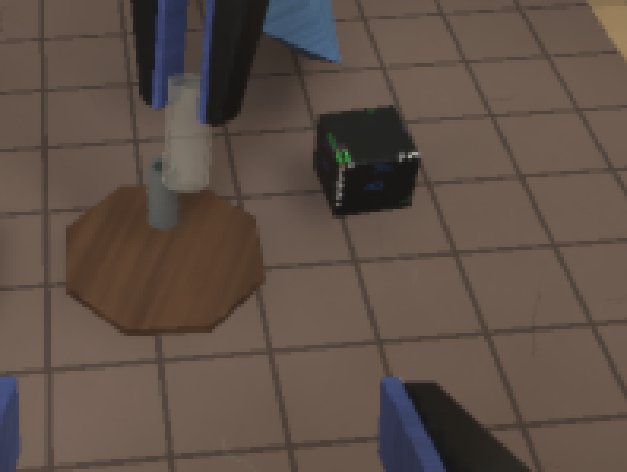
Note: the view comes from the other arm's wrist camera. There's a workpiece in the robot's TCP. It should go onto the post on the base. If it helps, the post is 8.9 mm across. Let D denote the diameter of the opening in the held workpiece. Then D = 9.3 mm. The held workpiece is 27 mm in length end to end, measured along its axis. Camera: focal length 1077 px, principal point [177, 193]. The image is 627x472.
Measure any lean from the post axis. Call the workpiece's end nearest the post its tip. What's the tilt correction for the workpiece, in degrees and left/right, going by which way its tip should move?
4° right
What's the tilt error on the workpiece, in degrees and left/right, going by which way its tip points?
4° left
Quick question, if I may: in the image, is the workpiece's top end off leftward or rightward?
It is off 4° rightward.
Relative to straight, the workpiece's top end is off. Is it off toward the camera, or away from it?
away
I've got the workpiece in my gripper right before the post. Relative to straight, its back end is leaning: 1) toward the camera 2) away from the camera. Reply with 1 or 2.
2
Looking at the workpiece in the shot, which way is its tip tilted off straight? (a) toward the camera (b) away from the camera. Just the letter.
a
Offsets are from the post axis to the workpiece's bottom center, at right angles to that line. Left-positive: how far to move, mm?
5.7 mm
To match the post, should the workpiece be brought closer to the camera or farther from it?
Farther
